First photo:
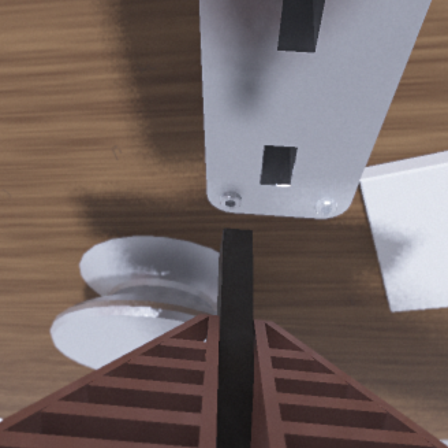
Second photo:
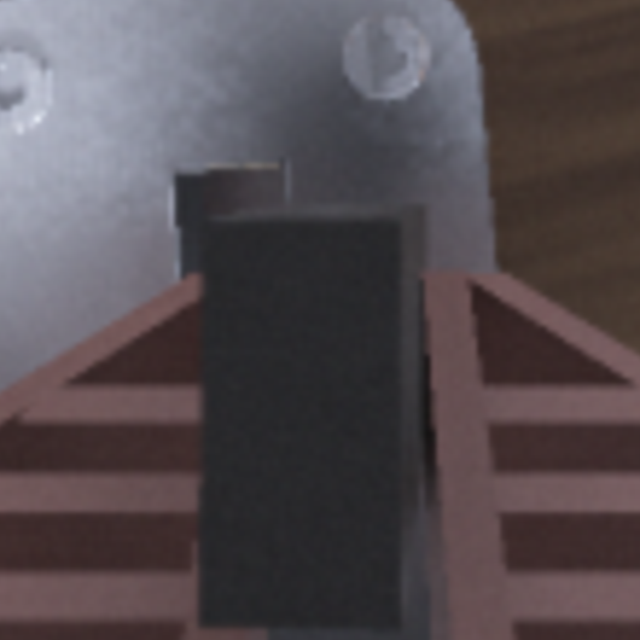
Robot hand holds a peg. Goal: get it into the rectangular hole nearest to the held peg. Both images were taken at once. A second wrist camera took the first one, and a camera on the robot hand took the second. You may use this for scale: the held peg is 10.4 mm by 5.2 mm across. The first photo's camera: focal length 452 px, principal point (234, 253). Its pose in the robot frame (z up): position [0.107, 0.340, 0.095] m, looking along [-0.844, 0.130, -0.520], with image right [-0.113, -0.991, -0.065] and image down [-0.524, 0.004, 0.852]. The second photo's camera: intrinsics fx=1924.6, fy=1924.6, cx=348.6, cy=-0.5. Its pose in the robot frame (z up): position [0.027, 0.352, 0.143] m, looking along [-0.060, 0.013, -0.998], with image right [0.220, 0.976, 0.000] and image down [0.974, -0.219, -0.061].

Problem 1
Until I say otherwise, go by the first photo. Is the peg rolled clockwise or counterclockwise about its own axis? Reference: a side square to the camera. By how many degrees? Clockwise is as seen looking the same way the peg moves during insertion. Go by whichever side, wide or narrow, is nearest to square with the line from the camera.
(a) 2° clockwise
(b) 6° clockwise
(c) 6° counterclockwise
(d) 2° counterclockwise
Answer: b
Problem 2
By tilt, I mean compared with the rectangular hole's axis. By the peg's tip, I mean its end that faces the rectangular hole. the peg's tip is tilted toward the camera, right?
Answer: yes
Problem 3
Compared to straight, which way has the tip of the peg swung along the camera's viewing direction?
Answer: Toward the camera
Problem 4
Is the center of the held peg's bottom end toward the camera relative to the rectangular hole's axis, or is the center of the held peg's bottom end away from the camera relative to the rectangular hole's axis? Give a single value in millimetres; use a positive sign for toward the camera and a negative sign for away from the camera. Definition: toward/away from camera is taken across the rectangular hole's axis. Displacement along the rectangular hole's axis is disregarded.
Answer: 1.4
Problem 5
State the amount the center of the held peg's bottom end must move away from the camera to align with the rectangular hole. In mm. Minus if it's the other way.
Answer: 1.4
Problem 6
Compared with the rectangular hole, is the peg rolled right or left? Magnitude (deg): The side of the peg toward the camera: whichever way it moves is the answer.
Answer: Right, 5°
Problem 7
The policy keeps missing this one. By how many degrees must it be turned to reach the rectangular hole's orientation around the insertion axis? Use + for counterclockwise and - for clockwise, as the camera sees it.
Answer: 5°
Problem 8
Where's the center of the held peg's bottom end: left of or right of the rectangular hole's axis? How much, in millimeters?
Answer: Left, 7.8 mm
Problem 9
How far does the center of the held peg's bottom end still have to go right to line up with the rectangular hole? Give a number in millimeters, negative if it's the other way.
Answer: 7.8
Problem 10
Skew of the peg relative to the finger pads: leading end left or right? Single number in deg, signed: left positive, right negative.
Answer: 3
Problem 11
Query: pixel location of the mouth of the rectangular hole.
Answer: (278, 166)
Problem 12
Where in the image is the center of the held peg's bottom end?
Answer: (235, 243)
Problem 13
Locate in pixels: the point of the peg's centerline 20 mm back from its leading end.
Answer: (233, 349)
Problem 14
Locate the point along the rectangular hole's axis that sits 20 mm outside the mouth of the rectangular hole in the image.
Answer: (276, 247)
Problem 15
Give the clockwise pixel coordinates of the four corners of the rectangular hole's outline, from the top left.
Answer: (264, 145), (297, 147), (290, 186), (260, 184)
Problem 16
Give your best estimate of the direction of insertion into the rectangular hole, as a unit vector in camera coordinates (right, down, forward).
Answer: [0.06, -0.85, 0.52]
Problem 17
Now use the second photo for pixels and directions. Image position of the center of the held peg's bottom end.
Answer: (373, 311)
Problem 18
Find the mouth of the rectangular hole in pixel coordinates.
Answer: (235, 268)
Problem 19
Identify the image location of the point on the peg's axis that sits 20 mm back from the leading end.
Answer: (350, 345)
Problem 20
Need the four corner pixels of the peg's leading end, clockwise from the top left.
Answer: (319, 203), (427, 203), (428, 421), (319, 420)
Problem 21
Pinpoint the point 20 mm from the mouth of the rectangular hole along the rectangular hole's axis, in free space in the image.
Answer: (211, 301)
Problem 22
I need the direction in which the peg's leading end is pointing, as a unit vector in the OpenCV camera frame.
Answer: [0.06, 0.10, 0.99]
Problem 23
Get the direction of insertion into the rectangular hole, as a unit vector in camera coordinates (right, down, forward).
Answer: [0.00, 0.06, 1.00]
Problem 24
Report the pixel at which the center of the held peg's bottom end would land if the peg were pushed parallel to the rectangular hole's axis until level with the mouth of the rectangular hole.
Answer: (369, 276)
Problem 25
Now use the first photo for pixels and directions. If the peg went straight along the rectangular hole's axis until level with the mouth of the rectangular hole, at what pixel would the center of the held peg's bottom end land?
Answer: (241, 160)
